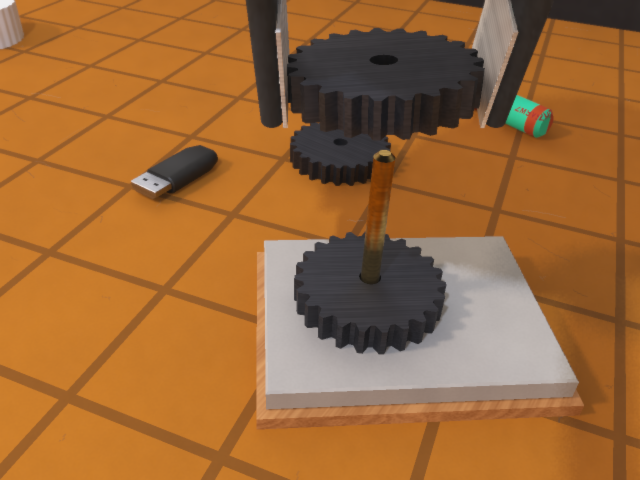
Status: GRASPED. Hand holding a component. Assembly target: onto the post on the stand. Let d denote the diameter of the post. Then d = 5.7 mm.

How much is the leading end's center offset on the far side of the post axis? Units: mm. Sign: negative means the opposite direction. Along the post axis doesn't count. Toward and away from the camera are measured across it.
-1.7

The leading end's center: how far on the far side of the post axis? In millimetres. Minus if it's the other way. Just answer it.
-1.7
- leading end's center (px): (382, 95)
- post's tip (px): (384, 152)
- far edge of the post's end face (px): (385, 150)
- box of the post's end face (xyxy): [378, 149, 391, 156]
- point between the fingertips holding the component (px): (381, 93)
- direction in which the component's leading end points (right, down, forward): [0.03, 0.80, 0.60]

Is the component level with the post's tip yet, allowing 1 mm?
no
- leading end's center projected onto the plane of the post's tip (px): (376, 155)
